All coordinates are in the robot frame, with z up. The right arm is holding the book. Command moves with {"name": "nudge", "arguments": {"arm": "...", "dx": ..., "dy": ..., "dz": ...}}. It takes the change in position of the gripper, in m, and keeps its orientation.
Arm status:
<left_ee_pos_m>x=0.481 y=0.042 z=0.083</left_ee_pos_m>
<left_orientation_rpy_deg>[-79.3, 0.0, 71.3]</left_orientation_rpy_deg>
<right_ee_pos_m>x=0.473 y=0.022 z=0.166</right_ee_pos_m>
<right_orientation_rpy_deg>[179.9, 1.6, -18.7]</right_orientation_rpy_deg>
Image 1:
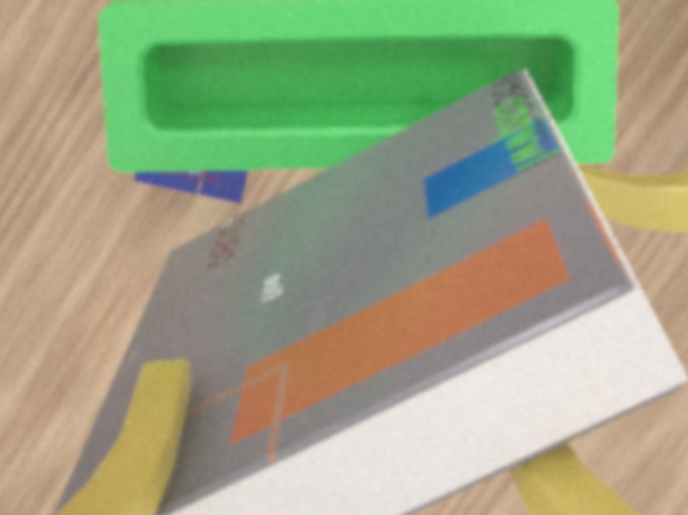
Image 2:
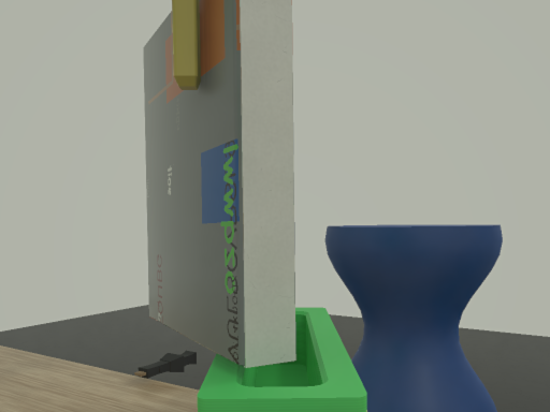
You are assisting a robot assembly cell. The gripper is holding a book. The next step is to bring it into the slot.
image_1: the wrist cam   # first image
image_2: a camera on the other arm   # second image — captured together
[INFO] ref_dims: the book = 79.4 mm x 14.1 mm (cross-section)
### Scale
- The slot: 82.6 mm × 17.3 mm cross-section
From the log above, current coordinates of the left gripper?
x=0.481 y=0.042 z=0.083

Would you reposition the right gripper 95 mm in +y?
{"name": "nudge", "arguments": {"arm": "right", "dx": 0.000, "dy": 0.095, "dz": 0.000}}
